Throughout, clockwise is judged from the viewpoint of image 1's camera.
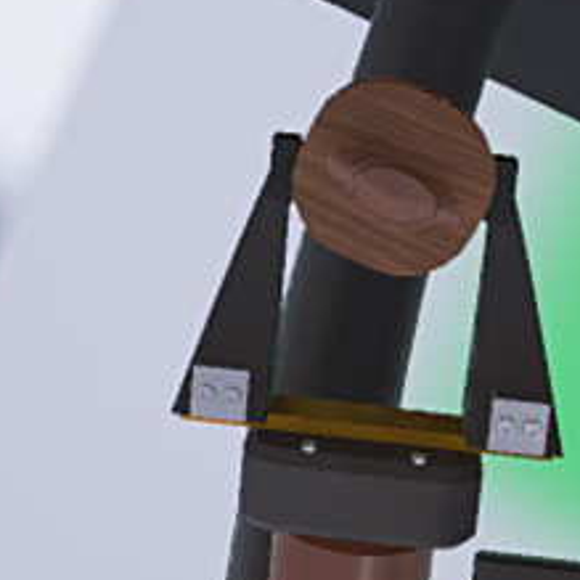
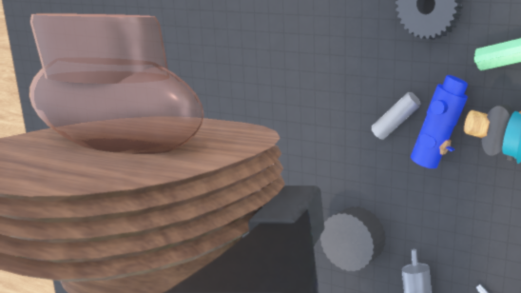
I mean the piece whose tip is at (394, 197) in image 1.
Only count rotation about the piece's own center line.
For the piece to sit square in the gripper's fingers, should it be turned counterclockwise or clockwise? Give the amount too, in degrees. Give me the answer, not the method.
Counterclockwise, 19°
